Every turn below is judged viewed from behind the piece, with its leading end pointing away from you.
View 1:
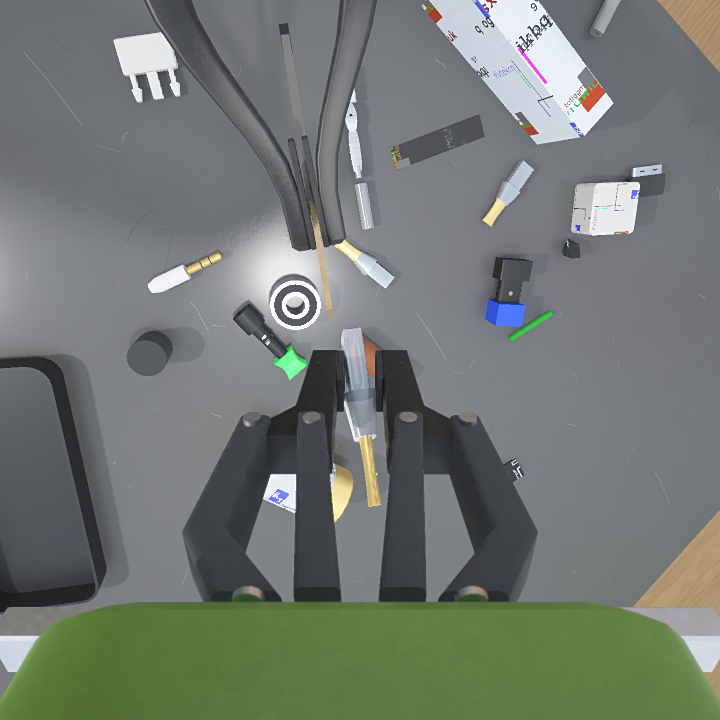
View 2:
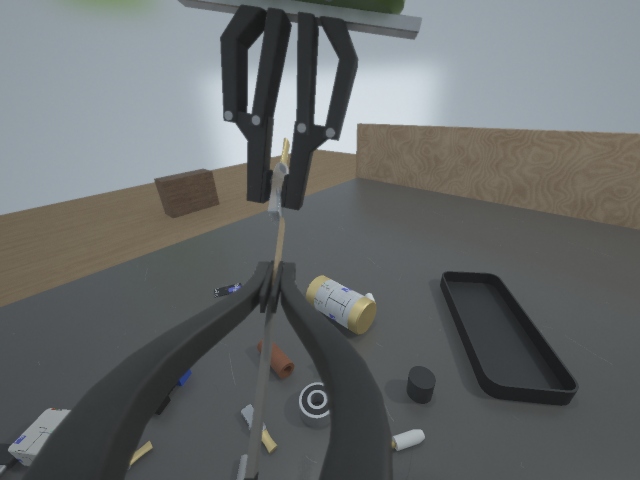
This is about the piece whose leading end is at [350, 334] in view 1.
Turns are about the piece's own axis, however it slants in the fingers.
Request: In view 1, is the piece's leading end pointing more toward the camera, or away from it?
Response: away

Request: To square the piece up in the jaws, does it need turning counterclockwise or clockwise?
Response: counterclockwise

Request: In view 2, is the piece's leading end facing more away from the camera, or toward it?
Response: toward
